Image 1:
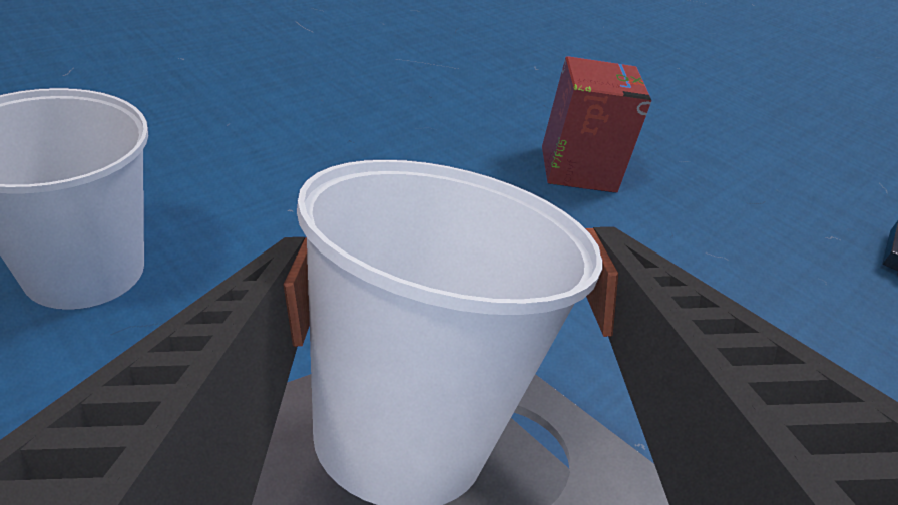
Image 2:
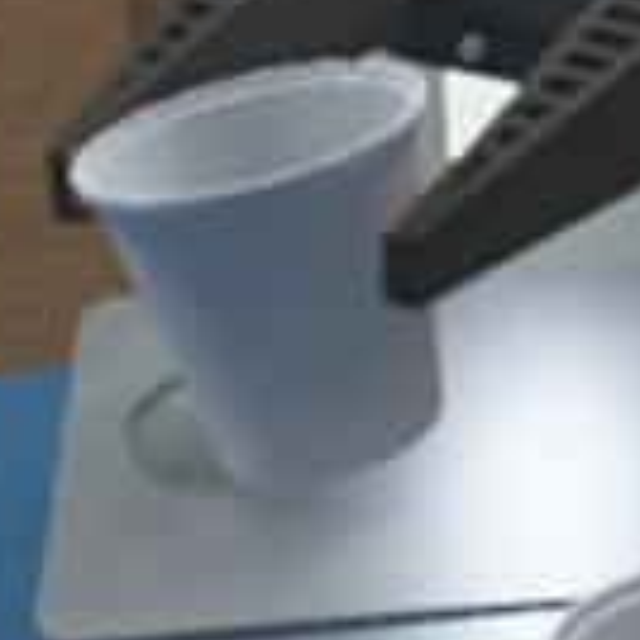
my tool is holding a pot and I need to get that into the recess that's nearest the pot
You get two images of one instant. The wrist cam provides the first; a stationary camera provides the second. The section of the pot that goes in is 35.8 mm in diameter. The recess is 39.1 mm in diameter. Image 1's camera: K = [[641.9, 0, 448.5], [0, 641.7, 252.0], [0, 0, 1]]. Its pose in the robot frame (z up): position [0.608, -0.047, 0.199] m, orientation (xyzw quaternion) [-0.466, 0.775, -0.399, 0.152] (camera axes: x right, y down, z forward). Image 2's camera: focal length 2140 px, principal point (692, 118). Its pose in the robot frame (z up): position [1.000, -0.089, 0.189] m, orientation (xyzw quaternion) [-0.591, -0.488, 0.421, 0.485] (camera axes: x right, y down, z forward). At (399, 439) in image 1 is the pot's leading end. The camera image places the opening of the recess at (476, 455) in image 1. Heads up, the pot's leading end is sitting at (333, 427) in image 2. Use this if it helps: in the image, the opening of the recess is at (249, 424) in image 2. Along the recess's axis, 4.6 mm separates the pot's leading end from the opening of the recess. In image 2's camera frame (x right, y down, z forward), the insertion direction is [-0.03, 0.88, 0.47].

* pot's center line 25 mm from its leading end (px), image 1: (423, 342)
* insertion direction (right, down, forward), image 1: [0.03, 0.91, 0.42]
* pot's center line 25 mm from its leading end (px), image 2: (294, 286)
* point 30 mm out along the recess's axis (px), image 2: (236, 266)
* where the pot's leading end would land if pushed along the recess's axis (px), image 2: (335, 450)
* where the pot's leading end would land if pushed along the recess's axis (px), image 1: (401, 456)
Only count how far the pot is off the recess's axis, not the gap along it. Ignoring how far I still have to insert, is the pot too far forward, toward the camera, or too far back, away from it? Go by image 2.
It's too far forward.
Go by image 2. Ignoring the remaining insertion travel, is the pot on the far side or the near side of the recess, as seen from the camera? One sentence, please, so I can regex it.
It is on the near side.
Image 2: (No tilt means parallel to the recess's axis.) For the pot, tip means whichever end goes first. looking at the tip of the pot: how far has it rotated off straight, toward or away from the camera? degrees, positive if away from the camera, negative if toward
-10°
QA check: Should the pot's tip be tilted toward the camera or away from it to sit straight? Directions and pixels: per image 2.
The tip should be tilted 10° away from the camera.
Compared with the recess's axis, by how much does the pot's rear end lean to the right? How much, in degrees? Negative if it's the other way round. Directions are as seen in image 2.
-10
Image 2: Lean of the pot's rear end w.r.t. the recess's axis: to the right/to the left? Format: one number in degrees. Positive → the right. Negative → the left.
-10
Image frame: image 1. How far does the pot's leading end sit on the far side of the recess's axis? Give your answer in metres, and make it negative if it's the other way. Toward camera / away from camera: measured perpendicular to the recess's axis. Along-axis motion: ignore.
+0.0011
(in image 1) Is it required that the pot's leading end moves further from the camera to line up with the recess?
no
